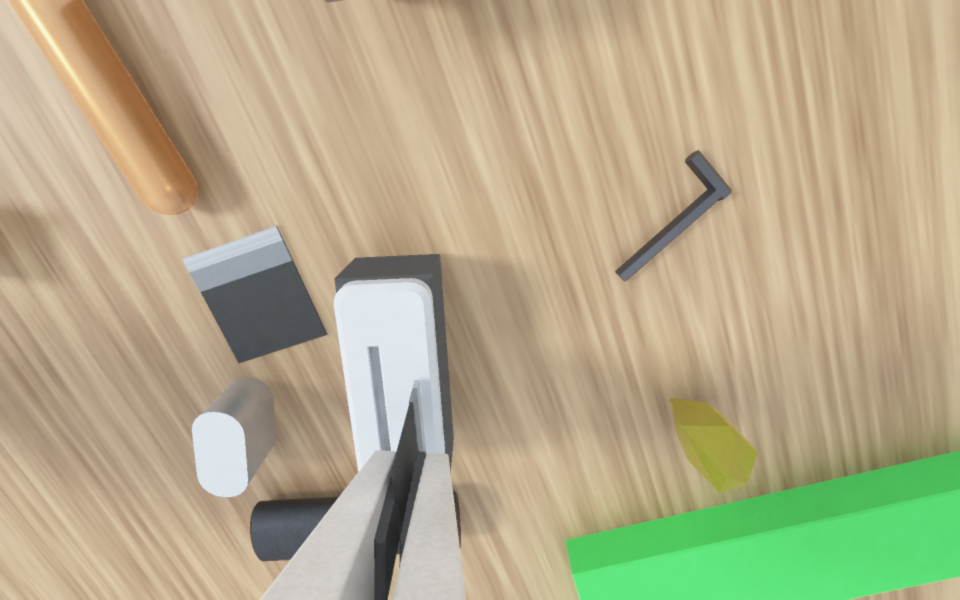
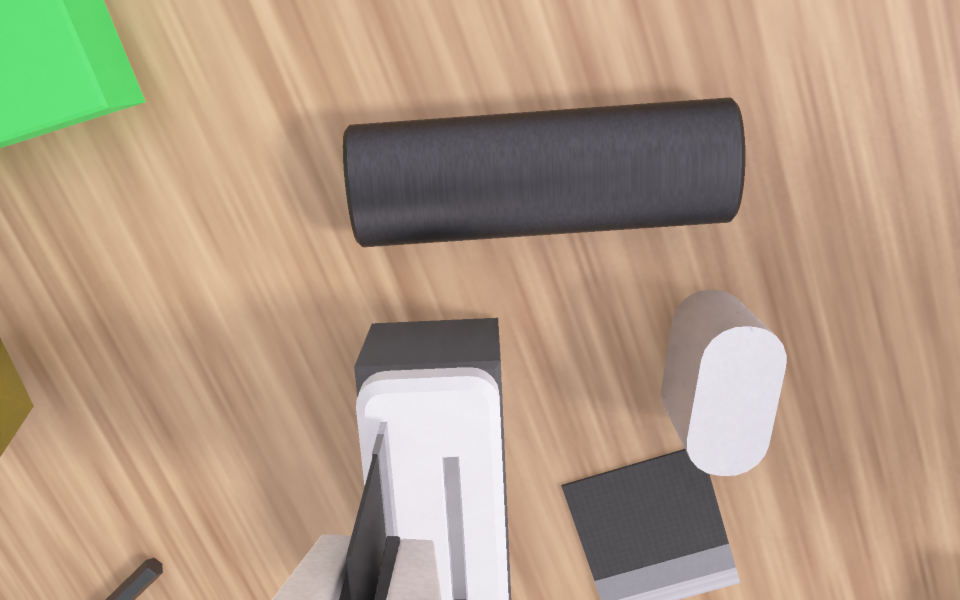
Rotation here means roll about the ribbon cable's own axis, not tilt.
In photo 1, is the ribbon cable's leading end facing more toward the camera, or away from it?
Away

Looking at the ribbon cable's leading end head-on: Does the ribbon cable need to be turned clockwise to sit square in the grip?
No

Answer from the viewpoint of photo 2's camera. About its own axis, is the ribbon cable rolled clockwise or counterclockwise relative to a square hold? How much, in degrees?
Counterclockwise, 6 degrees

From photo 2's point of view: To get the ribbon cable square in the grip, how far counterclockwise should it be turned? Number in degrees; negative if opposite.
-6
